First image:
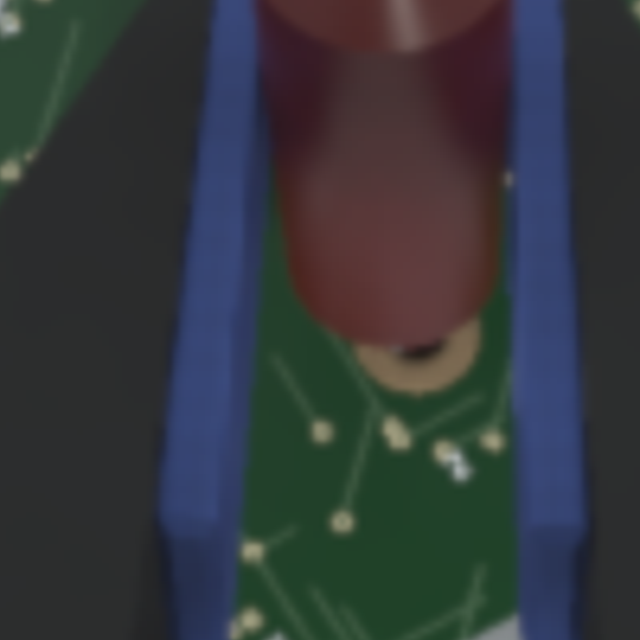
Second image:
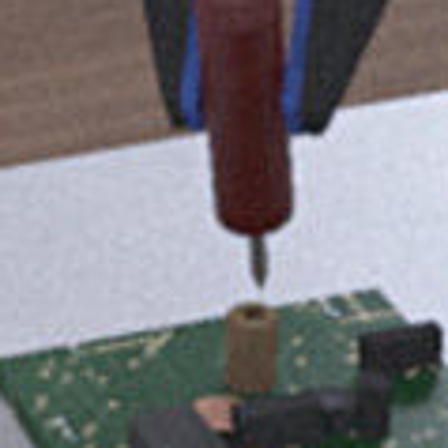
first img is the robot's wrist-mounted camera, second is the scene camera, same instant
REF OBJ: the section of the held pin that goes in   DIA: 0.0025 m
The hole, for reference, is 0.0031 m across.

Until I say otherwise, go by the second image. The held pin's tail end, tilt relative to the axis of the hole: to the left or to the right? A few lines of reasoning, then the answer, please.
Tip at (261, 290)
30 mm back along its center line: (247, 117)
If it were straight, that would be at (267, 68)
The difference has a component of 18.7 px to the left
At about 8.58 px/mm, that's 18.7 / 8.58 = 2.2 mm
Its tail end leans asin(2.2 / 30) = 4° that way, so its tip points to the right
=> Left
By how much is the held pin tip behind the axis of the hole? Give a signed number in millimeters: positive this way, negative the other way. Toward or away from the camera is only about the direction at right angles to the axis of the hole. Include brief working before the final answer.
Tip at (261, 290), hole at (252, 312)
Gap along the axis ≈ 2.7 mm
Pushed straight in, it lands at (260, 309)
Its miss has a component of 3.0 px away from the viewer
Scale that way ≈ 3.93 px/mm
Offset = 3.0 / 3.93 = 0.8 mm
=> 0.8
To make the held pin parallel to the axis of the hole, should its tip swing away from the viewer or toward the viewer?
Toward
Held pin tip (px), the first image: (396, 350)
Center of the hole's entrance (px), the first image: (415, 333)
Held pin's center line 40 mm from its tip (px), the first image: (385, 29)
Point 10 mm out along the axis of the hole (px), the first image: (408, 334)
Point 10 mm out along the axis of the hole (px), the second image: (254, 240)
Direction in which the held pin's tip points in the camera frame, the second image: [0.18, 0.61, 0.77]
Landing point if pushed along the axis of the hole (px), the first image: (398, 349)
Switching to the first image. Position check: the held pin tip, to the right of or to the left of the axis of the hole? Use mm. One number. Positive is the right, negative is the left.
-0.8
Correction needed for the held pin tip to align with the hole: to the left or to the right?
Right
